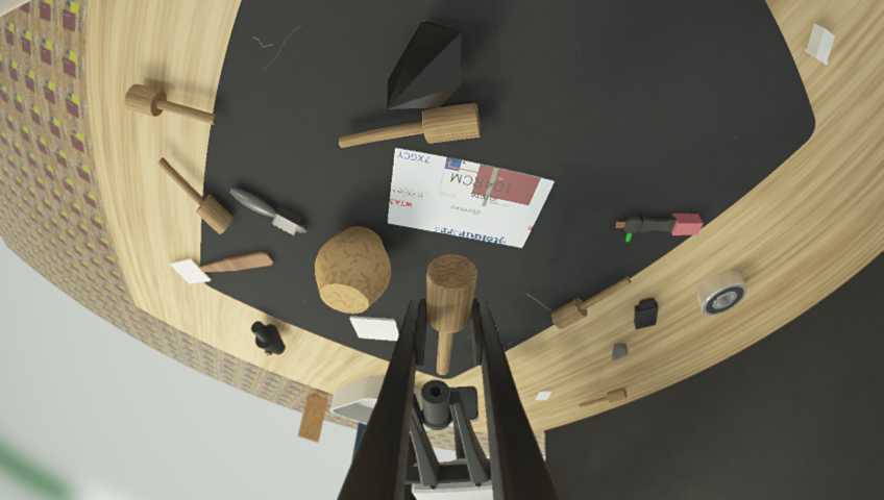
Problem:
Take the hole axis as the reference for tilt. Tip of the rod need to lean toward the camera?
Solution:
Yes
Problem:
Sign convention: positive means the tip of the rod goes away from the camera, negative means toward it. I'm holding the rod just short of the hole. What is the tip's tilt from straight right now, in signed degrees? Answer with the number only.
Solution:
6
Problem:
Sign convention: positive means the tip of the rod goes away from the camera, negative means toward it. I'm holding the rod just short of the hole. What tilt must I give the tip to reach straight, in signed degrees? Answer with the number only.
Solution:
-6
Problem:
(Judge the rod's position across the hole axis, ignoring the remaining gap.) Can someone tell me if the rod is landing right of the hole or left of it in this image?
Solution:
It's landing right of it.
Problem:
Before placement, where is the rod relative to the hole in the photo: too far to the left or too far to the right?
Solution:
It's too far to the right.
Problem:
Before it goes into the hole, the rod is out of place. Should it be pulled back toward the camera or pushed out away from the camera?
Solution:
Pushed out
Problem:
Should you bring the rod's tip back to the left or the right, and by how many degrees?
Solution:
The right, 3°
